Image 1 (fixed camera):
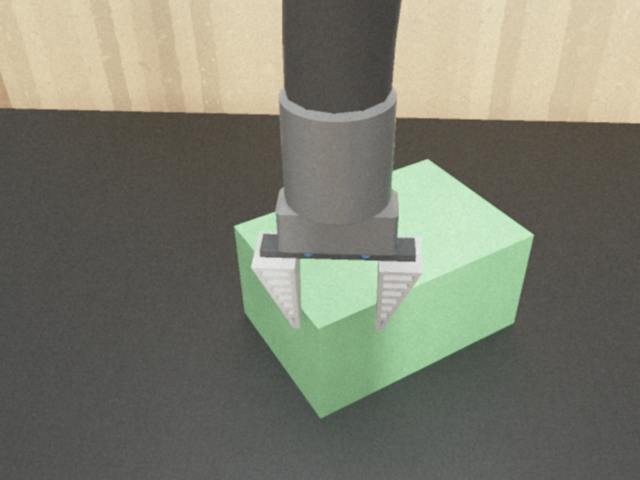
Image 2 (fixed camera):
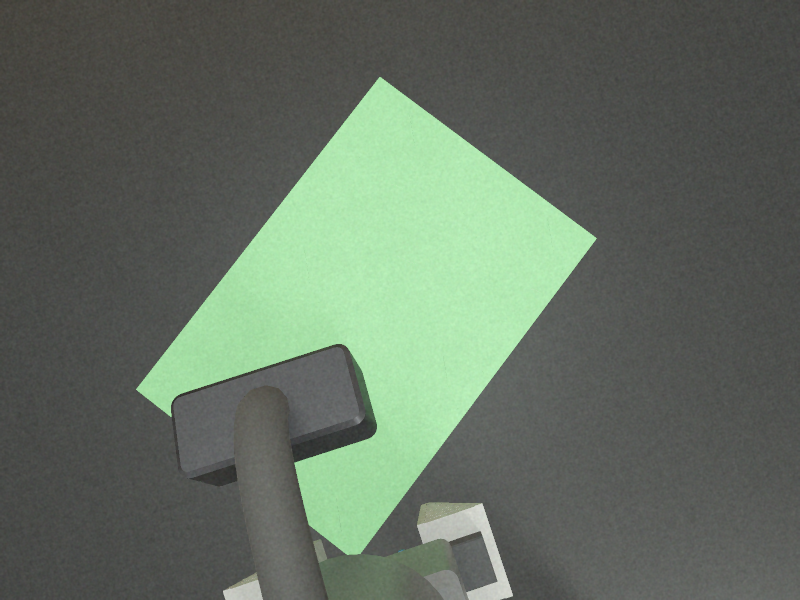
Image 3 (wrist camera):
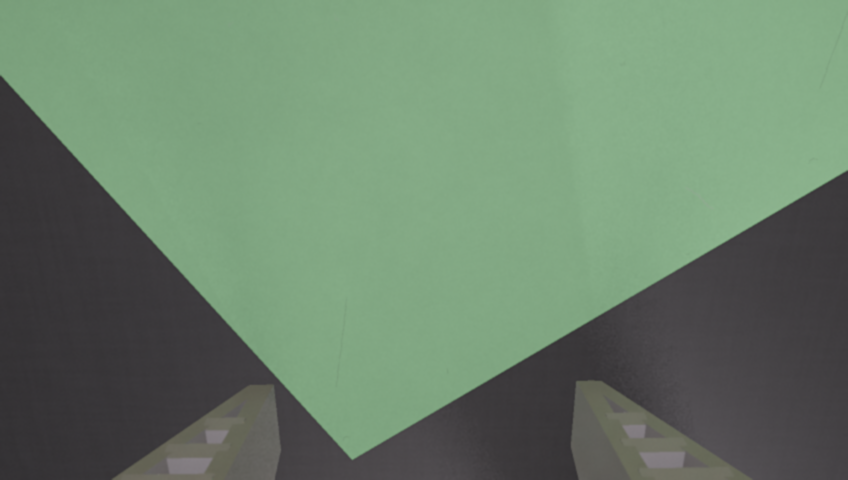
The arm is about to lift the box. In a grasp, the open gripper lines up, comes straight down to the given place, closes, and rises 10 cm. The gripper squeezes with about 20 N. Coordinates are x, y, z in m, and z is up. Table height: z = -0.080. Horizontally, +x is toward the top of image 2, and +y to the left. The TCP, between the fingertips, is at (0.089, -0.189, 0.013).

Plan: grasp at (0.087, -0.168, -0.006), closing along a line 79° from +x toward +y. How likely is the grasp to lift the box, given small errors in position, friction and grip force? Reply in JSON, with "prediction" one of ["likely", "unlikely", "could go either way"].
{"prediction": "unlikely"}
